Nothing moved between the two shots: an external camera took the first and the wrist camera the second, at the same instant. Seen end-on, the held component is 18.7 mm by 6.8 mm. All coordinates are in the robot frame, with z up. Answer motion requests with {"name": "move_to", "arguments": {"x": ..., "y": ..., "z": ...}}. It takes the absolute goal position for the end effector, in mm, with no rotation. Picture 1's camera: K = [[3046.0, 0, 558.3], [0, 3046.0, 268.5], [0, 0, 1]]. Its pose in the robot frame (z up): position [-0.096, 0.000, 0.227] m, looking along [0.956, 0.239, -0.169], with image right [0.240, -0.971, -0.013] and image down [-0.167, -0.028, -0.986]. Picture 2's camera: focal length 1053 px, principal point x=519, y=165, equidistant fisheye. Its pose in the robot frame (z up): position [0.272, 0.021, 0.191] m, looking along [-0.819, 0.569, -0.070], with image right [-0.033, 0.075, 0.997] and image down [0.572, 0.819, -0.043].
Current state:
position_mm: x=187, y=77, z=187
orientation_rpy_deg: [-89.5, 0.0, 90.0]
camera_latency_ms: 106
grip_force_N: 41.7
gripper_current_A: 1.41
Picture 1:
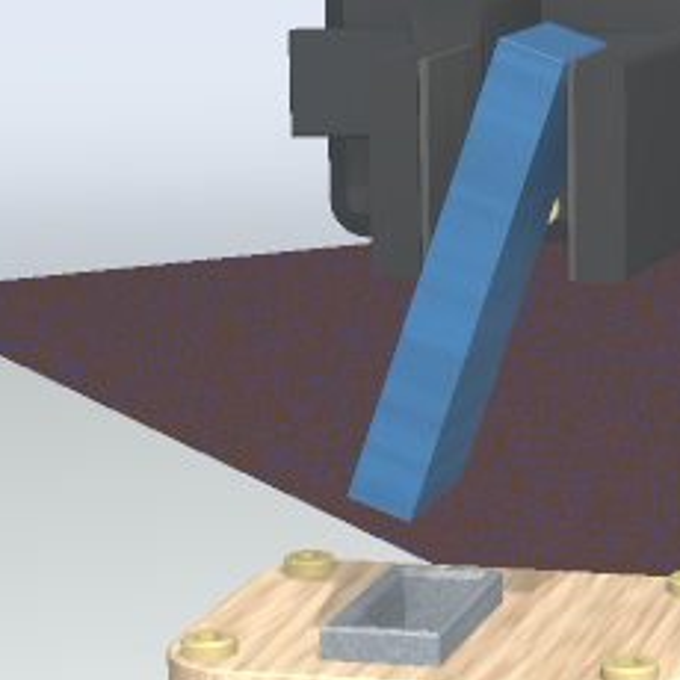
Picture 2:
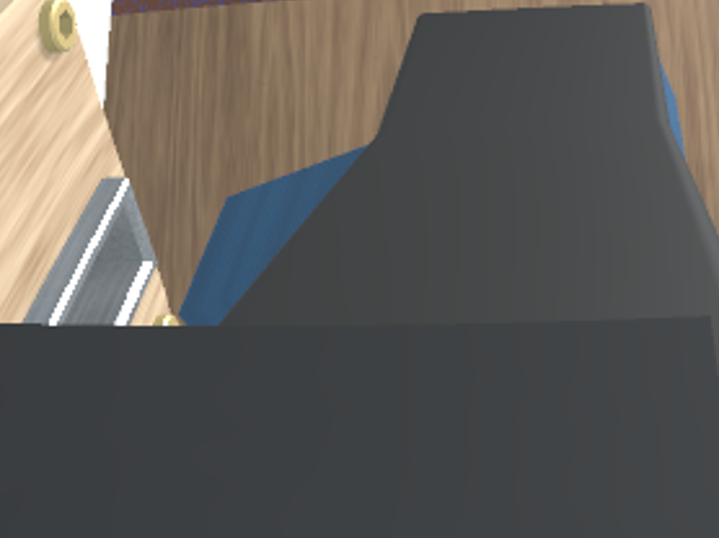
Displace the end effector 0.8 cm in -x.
{"name": "move_to", "arguments": {"x": 179, "y": 77, "z": 187}}
